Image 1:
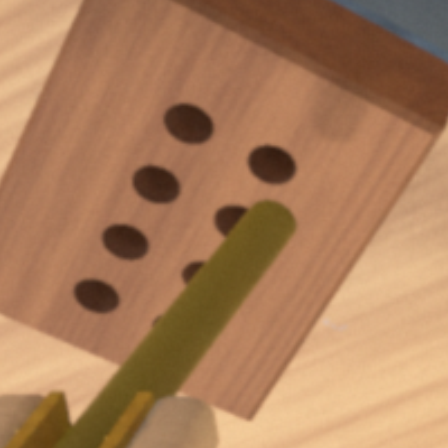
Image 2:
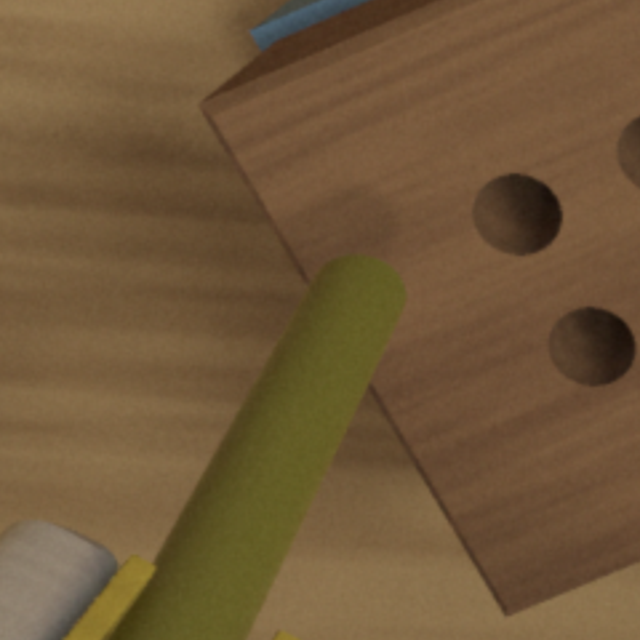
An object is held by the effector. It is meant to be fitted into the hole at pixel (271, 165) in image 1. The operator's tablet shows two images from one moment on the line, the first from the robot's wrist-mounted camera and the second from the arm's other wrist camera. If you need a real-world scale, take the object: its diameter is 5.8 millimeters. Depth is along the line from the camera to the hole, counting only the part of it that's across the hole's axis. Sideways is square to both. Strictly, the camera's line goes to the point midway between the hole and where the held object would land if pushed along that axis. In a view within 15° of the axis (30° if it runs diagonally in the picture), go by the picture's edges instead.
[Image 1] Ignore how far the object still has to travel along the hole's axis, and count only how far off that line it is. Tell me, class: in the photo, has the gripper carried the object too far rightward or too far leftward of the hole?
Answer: It has carried it too far rightward.

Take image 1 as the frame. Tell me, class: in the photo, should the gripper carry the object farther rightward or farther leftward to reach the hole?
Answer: It should carry it farther leftward.

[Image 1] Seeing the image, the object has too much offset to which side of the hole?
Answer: The right

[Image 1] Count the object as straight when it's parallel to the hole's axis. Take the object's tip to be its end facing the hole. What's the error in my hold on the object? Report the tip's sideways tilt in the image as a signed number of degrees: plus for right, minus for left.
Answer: 6.9°

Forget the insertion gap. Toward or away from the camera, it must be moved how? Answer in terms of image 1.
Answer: Away from the camera

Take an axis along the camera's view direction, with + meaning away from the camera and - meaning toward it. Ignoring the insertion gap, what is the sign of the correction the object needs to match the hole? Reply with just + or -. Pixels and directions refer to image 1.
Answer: +
